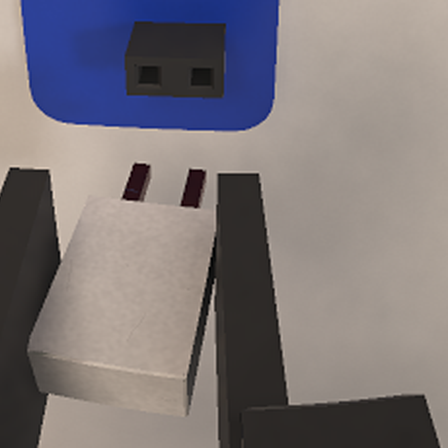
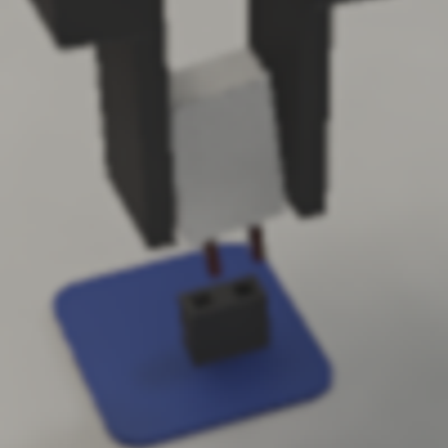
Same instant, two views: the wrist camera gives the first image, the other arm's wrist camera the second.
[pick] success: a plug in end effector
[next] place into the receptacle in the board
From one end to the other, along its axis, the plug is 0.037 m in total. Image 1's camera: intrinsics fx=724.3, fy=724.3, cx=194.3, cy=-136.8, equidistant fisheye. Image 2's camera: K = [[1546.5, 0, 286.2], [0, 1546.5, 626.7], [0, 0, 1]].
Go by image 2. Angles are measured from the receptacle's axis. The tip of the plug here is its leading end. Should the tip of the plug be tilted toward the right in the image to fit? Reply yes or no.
no
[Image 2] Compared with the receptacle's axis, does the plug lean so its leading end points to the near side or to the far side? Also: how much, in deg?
5° to the far side
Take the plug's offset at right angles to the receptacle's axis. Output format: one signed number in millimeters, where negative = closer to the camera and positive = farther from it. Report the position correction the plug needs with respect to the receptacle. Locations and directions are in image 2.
8.4
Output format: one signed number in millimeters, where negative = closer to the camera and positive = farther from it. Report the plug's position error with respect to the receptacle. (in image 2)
-8.4
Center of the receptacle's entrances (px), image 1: x=174, y=77
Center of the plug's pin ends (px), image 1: x=170, y=172
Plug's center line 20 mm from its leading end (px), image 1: x=140, y=276
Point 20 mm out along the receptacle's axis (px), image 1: x=161, y=156
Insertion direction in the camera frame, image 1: [0.06, -0.24, 0.97]
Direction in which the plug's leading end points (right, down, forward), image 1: [0.15, -0.30, 0.94]
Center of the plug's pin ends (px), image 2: x=236, y=265
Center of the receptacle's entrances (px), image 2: x=222, y=294
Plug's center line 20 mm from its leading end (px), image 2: x=220, y=170
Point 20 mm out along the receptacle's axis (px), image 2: x=214, y=198
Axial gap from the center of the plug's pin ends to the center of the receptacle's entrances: 0.0123 m
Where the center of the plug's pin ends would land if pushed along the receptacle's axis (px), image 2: x=240, y=323
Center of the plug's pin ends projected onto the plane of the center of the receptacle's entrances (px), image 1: x=176, y=125
